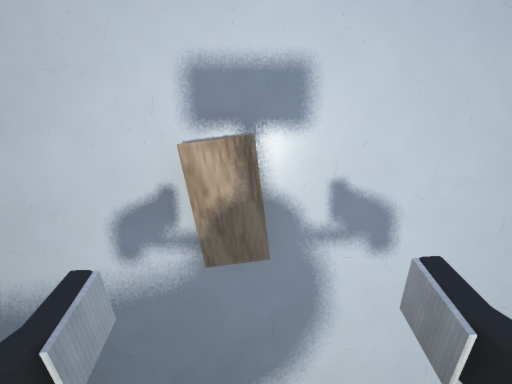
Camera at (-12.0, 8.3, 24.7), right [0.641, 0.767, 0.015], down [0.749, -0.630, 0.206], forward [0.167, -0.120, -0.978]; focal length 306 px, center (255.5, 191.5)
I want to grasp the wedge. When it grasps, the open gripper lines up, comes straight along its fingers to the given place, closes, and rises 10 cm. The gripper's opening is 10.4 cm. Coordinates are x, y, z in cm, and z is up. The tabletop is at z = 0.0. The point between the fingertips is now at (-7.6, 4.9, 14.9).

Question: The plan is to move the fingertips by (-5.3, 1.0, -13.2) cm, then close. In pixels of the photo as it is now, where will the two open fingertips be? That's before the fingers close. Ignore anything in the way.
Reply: (147, 141) and (288, 136)

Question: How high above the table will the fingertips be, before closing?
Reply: 1.7 cm

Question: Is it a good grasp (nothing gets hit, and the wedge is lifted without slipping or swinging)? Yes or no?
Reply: Yes
